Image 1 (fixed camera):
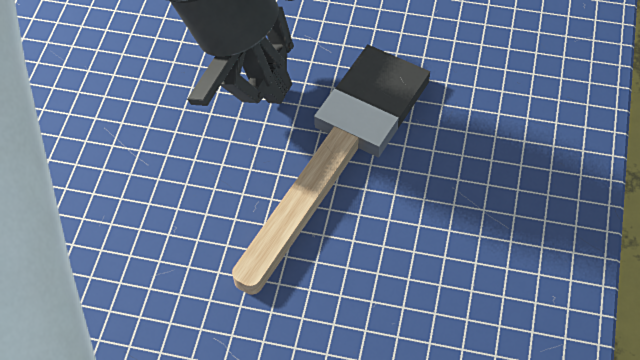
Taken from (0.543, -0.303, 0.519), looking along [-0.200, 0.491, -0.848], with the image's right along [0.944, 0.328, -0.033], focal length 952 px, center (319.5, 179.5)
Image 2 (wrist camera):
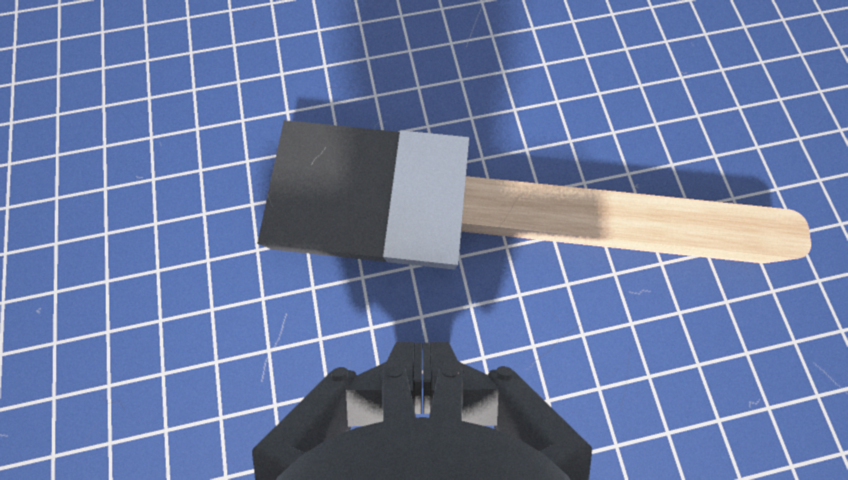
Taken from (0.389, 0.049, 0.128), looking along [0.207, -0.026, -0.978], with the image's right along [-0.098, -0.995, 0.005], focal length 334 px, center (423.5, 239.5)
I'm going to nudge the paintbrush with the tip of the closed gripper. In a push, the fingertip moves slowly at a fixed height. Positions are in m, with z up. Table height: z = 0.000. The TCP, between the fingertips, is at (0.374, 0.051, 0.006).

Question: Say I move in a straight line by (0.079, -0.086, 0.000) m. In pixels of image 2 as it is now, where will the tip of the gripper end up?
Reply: (616, 128)

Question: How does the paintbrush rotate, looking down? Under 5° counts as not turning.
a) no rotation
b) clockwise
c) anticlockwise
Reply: c

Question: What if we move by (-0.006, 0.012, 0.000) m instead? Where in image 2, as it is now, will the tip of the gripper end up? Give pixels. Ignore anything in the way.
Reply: (389, 377)

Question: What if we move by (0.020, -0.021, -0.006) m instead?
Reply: (473, 292)

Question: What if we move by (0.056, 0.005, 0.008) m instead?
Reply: (393, 195)
